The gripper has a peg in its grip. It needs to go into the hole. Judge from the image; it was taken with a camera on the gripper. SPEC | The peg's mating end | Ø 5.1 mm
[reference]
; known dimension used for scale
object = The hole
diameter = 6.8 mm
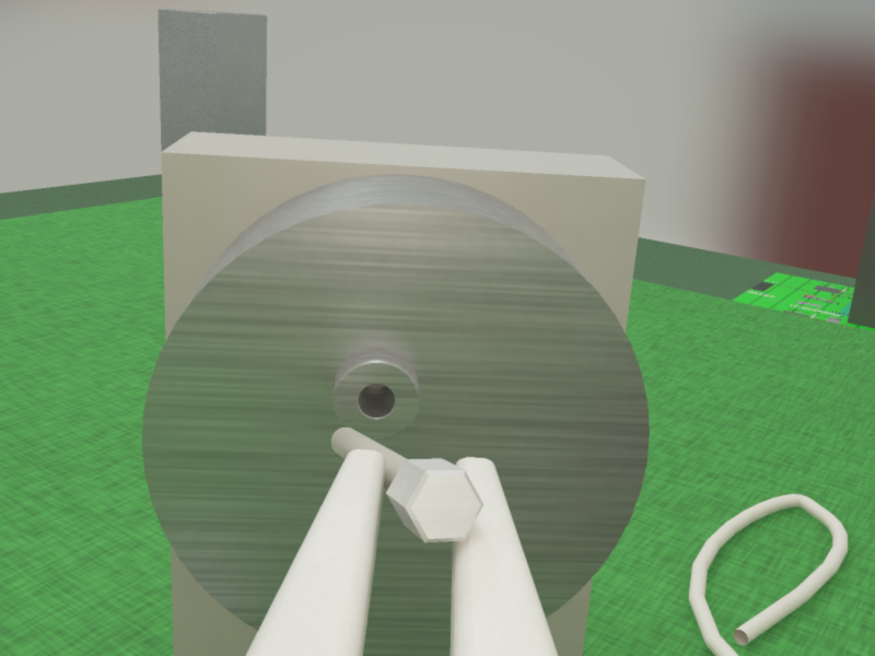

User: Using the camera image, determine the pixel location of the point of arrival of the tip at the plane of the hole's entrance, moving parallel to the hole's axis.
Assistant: (346, 422)
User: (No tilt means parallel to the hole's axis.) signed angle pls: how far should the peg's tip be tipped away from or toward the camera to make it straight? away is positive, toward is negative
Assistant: -19°
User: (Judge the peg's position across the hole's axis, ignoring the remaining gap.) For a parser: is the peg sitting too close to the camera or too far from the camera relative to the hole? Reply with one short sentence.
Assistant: It is too far from the camera.
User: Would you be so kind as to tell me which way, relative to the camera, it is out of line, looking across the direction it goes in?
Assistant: Away from the camera
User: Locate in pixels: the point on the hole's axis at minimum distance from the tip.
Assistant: (376, 419)
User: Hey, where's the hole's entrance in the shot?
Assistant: (376, 401)
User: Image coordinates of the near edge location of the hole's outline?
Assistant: (377, 384)
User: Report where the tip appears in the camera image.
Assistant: (345, 441)
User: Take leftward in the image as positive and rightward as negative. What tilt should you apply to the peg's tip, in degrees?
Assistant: -11°
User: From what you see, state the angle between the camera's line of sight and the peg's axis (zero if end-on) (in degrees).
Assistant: 12
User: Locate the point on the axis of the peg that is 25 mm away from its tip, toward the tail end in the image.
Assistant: (373, 459)
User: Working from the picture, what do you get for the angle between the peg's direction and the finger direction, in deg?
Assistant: 31
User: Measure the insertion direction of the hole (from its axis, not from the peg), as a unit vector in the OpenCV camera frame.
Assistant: [-0.07, -0.32, 0.95]
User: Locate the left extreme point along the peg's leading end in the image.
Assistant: (331, 441)
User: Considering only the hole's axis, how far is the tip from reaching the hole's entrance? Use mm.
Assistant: 8.4 mm
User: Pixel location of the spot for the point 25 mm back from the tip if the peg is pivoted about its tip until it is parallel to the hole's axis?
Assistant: (341, 510)
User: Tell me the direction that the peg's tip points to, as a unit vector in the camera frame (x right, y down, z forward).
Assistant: [-0.26, 0.00, 0.96]
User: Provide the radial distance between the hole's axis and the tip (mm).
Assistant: 7.1
